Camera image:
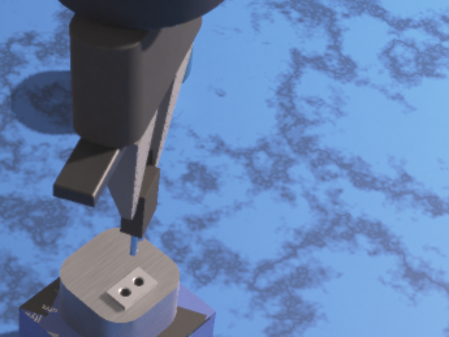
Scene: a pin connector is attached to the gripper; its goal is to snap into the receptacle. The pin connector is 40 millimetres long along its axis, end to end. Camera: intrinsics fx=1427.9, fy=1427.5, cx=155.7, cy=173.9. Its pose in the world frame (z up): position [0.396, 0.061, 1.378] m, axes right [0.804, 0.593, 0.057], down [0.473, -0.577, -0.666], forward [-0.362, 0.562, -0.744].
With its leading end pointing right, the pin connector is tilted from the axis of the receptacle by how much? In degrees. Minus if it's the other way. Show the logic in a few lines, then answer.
Leading end at [136, 245]
30 mm back along its center line: [140, 196]
If it were straight, that would be at [140, 196]
The difference has a component of 0.4 px right
At about 2.62 px/mm, that's 0.4 / 2.62 = 0.2 mm
Its tail end leans asin(0.2 / 30) = 0° that way
Answer: 0
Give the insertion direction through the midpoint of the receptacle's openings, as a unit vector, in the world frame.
[0.00, 0.00, -1.00]
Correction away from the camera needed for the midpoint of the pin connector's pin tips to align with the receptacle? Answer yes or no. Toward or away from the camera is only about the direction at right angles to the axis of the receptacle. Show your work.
Leading end at [136, 245], receptacle at [131, 286]
Gap along the axis ≈ 28.4 mm
Pushed straight in, it lands at [133, 288]
Its miss has a component of 2.2 px toward the camera
Scale that way ≈ 1.93 px/mm
Offset = 2.2 / 1.93 = 1.1 mm
Answer: Yes
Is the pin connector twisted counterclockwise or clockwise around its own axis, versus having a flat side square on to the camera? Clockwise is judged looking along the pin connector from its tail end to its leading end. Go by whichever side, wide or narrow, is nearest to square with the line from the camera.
Clockwise
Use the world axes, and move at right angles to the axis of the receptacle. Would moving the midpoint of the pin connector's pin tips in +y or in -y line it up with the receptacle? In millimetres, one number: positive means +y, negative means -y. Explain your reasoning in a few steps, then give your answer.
Move right ≈ -0.6 mm, along [0.83, 0.55, 0.00]
Move away from the camera ≈ 1.2 mm, along [-0.55, 0.83, 0.00]
y: -0.6 × 0.55 + 1.2 × 0.83 = 0.7 mm
Answer: 0.7
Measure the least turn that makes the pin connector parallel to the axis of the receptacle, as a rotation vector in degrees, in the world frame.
[0, 0, 0]
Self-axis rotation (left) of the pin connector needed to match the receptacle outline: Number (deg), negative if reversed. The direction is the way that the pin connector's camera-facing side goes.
24
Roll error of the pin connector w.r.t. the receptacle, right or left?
Right
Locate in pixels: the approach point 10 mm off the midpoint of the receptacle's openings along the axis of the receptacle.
[133, 271]
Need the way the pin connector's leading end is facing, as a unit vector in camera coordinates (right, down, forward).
[-0.06, 0.67, 0.74]
